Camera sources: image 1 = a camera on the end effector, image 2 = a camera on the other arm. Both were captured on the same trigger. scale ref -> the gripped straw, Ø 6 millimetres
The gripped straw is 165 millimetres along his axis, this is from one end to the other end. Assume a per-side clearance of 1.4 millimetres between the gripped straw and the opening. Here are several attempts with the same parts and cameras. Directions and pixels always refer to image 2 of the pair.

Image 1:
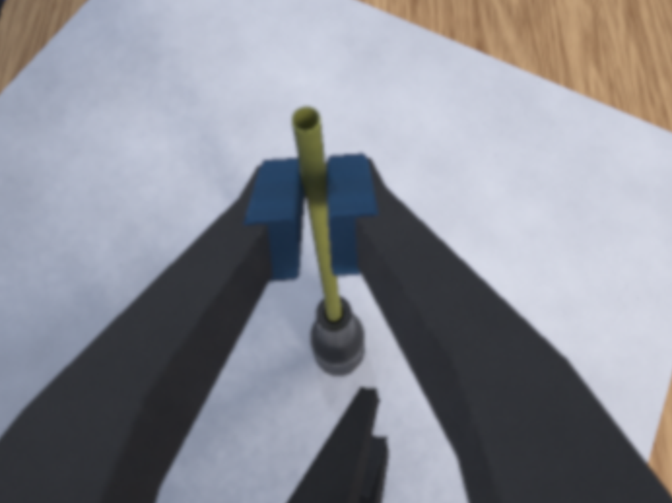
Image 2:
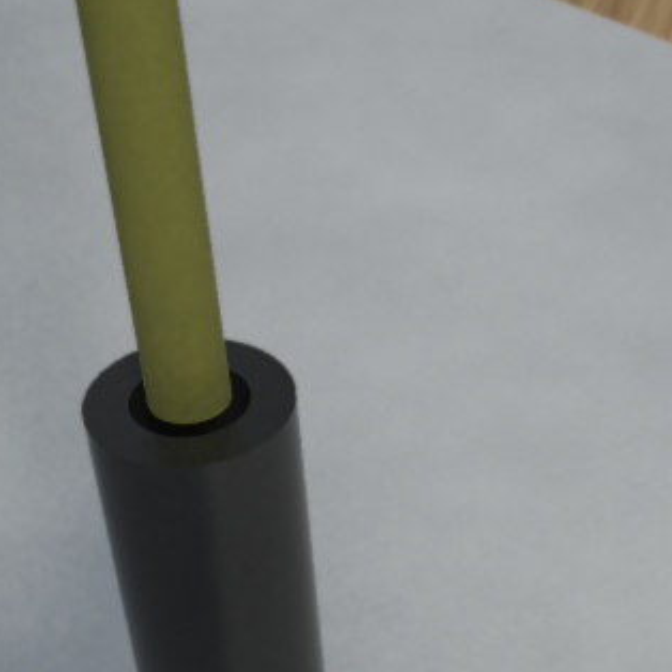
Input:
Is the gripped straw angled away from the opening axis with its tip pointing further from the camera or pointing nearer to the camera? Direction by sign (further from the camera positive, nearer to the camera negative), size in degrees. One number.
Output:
0
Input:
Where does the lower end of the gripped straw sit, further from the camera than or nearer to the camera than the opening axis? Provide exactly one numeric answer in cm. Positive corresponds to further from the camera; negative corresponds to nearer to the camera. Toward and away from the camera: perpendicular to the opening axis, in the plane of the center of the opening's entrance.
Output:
0.0
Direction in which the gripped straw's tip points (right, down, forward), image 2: [-0.02, 0.72, 0.70]

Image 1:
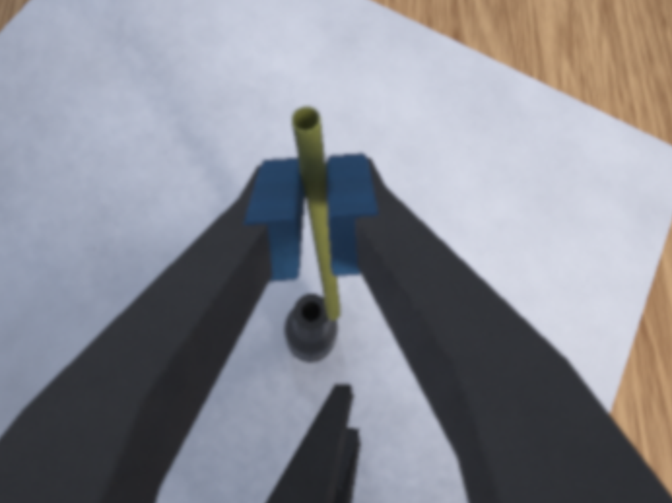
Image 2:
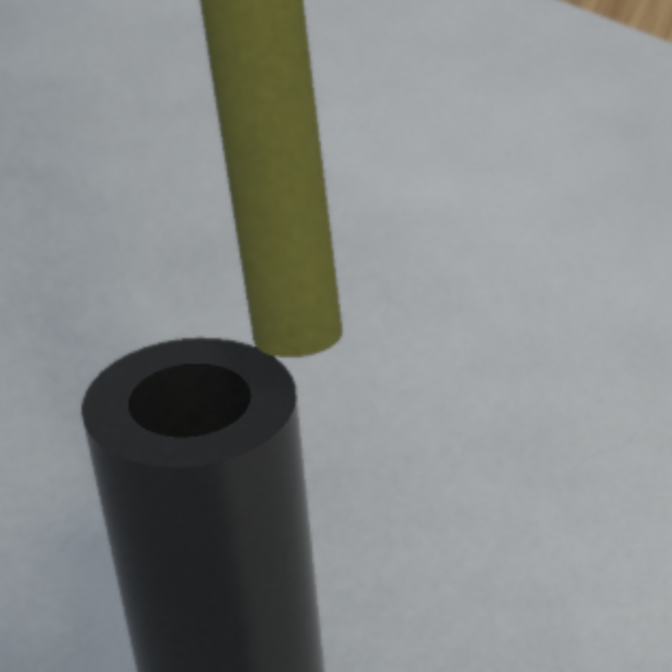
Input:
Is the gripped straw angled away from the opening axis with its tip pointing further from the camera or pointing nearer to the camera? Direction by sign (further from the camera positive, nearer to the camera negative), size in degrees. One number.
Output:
-5
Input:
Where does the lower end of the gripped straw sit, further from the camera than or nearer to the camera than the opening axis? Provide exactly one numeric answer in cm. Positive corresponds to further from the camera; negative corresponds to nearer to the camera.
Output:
-0.6
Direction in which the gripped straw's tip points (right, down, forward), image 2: [0.03, 0.77, 0.63]

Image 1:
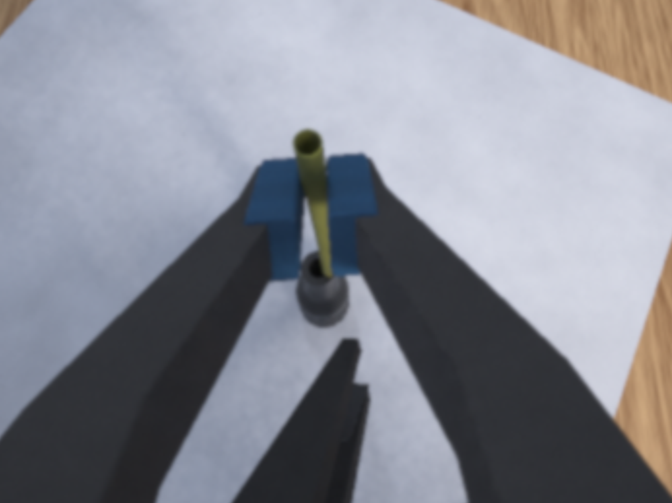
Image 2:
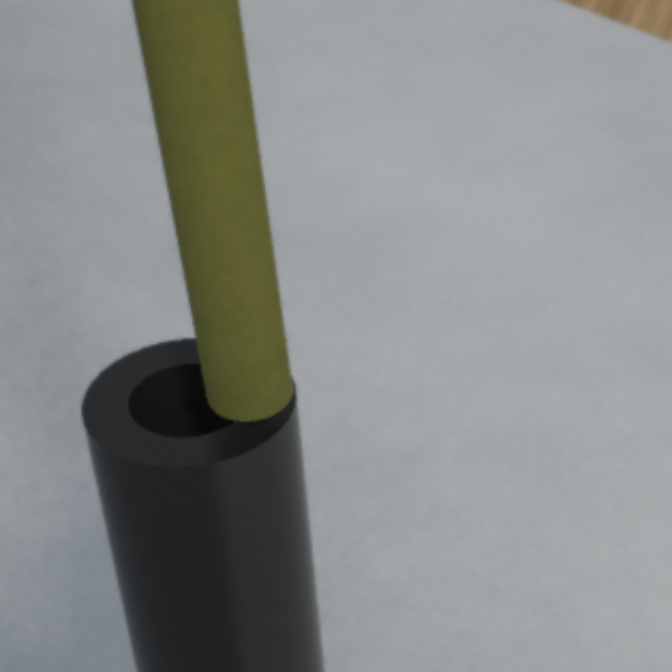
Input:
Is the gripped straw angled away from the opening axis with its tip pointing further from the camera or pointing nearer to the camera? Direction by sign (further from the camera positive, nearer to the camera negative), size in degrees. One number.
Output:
4
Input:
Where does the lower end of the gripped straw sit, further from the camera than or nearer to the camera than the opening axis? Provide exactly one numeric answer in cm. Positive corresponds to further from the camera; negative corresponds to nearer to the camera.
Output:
-0.3
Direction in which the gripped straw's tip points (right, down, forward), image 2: [0.00, 0.66, 0.75]

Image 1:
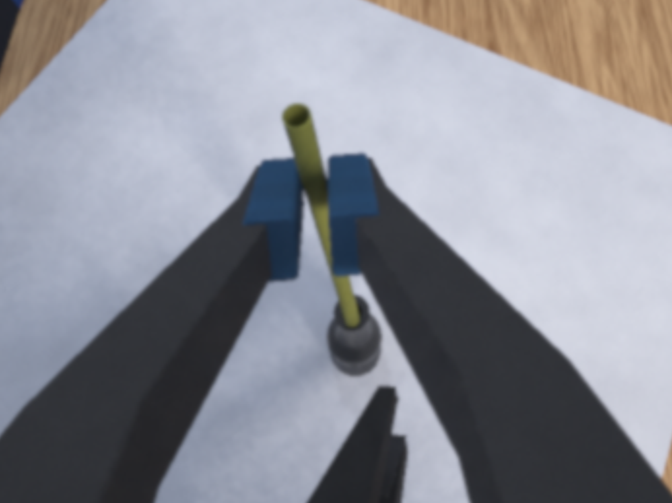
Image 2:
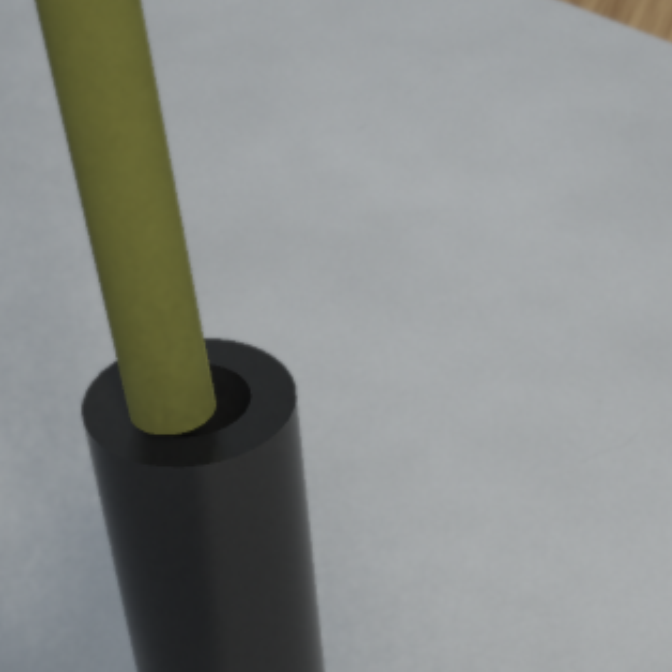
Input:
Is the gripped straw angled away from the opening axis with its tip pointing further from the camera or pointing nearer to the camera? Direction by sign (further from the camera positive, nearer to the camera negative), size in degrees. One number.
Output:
-2
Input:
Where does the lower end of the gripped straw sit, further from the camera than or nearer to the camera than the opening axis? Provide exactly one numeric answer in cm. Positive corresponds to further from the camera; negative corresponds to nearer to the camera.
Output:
-0.3
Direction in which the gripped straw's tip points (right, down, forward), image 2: [0.02, 0.73, 0.68]

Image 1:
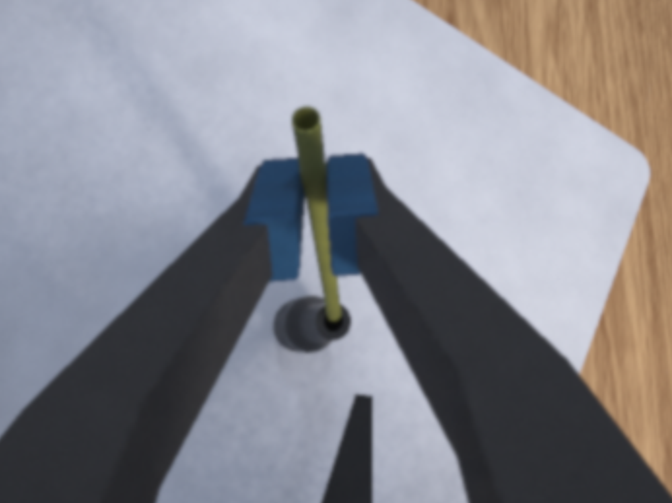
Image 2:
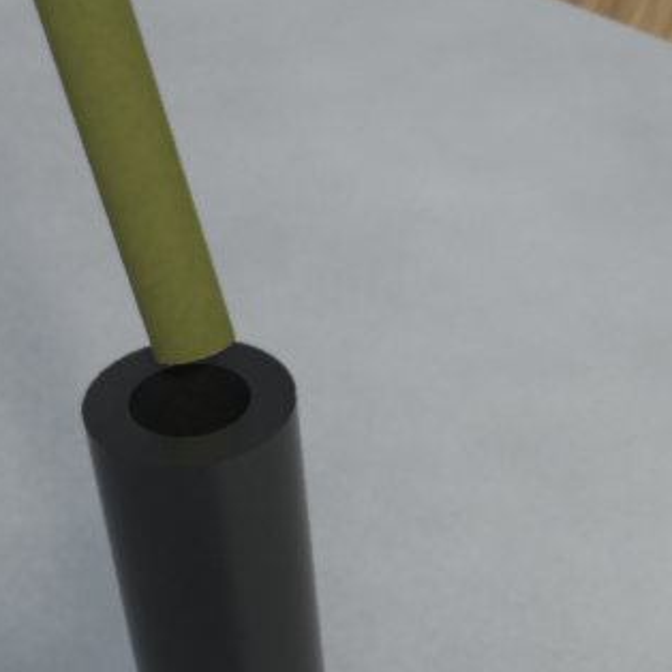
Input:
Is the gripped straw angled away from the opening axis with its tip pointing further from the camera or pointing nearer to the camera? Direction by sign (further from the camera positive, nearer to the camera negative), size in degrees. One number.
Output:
-17
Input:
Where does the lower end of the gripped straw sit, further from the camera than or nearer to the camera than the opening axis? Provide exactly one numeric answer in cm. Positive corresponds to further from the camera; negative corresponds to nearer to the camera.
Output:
0.3
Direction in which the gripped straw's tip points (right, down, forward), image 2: [0.20, 0.85, 0.49]

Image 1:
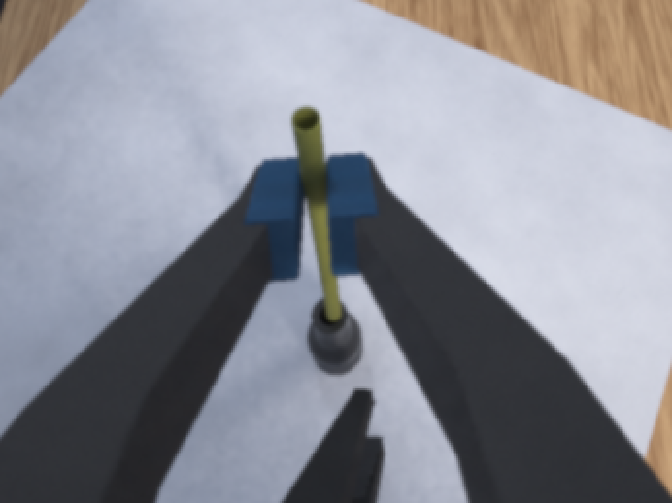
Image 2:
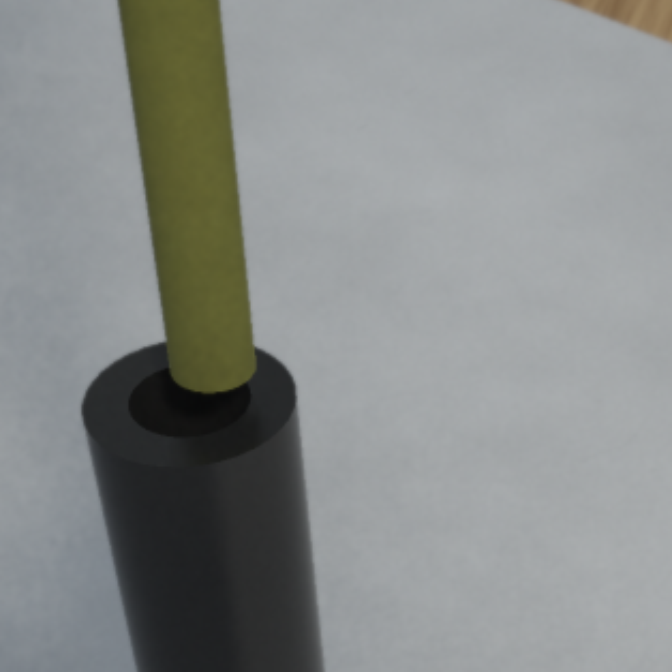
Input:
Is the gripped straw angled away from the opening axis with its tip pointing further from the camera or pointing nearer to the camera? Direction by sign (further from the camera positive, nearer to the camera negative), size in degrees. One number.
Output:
0
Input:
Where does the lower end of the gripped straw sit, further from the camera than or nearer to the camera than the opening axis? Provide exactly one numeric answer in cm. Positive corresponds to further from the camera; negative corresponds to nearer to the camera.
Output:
-0.1
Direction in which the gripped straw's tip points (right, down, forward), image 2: [-0.03, 0.72, 0.69]
